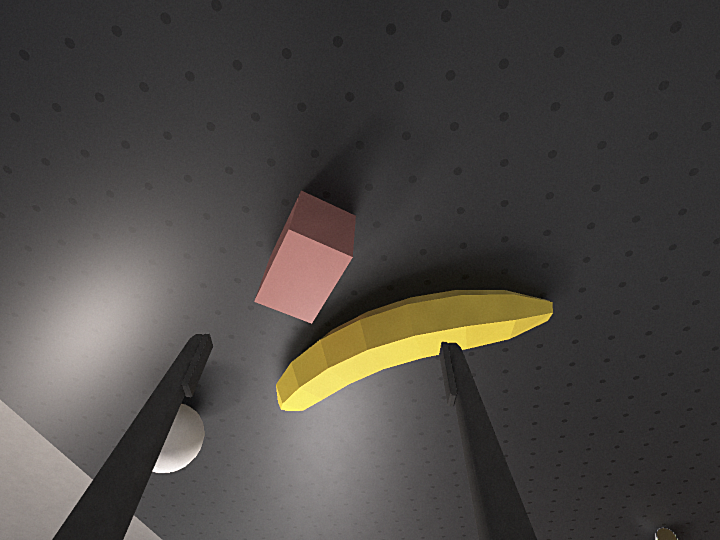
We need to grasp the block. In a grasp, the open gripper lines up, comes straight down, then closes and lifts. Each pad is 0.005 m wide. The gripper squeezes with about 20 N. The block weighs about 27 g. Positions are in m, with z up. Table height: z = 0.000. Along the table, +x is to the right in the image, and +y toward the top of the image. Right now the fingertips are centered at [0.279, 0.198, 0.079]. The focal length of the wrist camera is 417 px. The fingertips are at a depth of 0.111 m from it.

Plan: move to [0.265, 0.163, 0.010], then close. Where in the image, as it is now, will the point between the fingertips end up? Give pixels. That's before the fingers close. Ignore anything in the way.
[313, 285]

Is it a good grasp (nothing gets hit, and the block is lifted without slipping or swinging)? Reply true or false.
false

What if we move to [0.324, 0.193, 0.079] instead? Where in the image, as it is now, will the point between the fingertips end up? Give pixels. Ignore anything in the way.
[491, 361]

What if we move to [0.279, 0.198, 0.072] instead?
[328, 323]

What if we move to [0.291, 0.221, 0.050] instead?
[372, 215]

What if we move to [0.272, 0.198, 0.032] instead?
[318, 245]

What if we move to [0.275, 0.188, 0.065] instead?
[318, 333]

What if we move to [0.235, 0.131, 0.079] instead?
[213, 469]

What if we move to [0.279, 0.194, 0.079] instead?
[326, 353]

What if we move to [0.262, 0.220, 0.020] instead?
[288, 174]
